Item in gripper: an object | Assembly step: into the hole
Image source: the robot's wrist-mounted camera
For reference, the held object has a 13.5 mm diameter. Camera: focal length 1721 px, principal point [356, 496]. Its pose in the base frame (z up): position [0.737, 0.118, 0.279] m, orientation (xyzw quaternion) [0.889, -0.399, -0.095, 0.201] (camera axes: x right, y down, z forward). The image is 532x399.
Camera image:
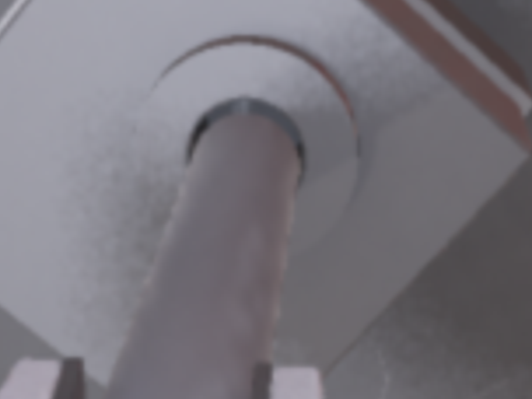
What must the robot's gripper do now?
It's lined up and straight, so guide it straight in.

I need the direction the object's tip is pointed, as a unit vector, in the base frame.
[0.00, 0.00, -1.00]

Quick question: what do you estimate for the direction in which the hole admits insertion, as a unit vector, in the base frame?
[0.00, 0.00, -1.00]

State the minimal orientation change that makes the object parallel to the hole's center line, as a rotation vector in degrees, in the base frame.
[0, 0, 0]

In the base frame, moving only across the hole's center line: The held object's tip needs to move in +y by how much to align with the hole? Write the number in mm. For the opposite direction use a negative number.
+0.4
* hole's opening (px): [246, 157]
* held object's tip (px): [246, 165]
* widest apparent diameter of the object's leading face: 106 px
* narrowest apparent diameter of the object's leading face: 102 px
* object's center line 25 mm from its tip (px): [231, 222]
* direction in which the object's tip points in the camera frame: [0.01, -0.43, 0.90]
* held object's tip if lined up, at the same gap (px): [244, 162]
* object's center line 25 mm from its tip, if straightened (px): [231, 222]
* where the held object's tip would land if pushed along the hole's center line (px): [247, 161]
